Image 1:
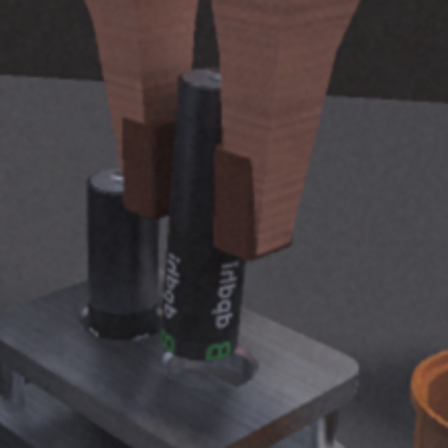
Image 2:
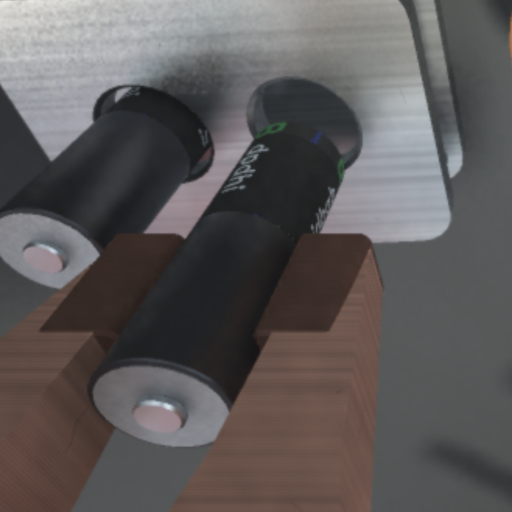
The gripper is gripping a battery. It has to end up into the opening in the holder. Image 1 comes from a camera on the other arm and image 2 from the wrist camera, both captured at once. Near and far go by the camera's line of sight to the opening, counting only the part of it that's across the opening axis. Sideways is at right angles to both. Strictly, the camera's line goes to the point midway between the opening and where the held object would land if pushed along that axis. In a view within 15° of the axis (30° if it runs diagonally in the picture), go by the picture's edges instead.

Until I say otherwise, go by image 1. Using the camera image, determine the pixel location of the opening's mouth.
(210, 364)
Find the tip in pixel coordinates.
(198, 343)
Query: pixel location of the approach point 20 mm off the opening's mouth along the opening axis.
(214, 268)
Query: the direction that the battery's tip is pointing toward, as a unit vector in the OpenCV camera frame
[-0.05, 0.91, 0.41]
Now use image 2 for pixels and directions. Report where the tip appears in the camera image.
(298, 161)
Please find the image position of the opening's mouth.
(305, 129)
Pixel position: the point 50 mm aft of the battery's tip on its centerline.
(163, 408)
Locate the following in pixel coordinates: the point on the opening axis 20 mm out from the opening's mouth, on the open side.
(264, 199)
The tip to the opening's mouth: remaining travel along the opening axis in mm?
5 mm
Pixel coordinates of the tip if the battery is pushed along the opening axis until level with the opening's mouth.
(308, 144)
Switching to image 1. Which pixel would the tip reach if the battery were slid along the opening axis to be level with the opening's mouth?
(197, 368)
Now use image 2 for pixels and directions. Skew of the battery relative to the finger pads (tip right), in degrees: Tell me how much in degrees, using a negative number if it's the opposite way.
-2
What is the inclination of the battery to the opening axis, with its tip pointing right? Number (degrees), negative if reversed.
0
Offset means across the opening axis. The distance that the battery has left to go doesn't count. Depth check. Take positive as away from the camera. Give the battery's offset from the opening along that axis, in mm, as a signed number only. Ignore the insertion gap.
+2
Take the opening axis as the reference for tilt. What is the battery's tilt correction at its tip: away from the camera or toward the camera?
The tip needs 2° toward the camera.
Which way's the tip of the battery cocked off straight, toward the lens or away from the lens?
Away
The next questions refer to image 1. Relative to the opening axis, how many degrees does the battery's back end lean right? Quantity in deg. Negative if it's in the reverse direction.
+2
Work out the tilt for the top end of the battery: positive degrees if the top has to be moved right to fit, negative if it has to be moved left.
-2°
